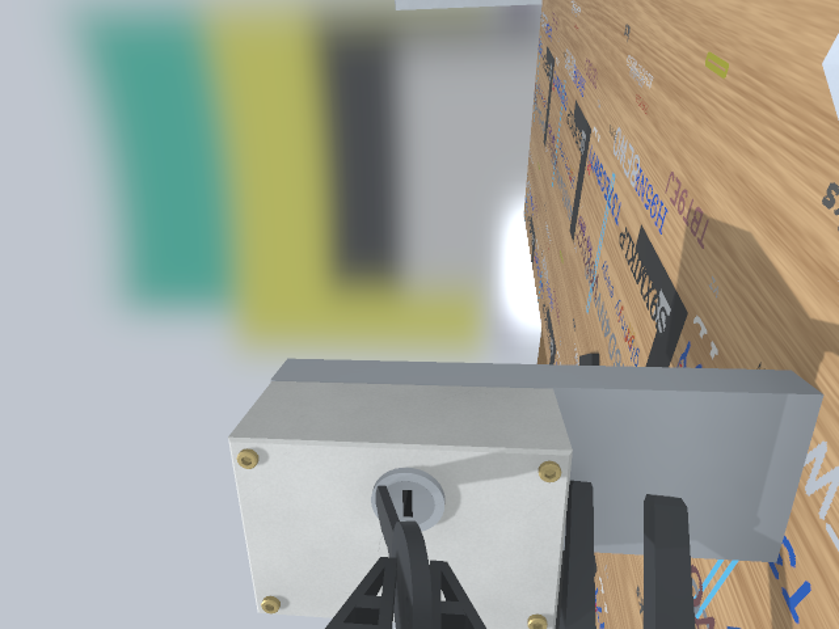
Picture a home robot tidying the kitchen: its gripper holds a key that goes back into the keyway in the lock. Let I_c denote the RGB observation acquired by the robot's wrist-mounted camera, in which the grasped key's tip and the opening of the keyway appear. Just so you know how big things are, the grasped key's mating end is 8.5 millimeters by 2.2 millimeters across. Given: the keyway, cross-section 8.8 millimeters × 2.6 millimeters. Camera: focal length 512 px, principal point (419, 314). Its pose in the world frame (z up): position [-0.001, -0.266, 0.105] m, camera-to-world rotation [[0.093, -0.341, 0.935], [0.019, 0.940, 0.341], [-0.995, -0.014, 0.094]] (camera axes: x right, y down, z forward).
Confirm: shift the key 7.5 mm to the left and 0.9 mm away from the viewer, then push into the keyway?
No. That move goes the wrong way. Swing the key's tail end 13.8° to the left and 20.1° away from the viewer, pivoting on its tip. Twist it 3.9° anticlockwise, as seen from its tail end. Shift the key 7.5 mm to the right and 0.9 mm away from the viewer. Then slide it straight in.
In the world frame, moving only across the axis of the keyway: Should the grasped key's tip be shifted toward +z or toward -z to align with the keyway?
-z
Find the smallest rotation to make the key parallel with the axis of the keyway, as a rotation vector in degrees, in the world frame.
[0, 18, -17]
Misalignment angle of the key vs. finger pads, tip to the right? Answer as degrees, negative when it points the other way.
-13.2
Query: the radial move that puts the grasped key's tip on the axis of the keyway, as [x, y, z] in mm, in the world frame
[0.0, 2.4, -7.2]
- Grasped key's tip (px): (379, 497)
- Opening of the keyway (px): (407, 503)
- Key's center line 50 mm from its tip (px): (419, 616)
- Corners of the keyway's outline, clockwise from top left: (402, 489), (412, 490), (412, 517), (403, 516)
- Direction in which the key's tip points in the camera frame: [-0.21, -0.05, 0.98]
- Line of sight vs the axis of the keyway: 40.8°
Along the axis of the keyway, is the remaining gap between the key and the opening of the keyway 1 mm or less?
Yes
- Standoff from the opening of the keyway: 0.8 mm
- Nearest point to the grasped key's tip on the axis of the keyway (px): (407, 505)
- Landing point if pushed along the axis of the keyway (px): (380, 495)
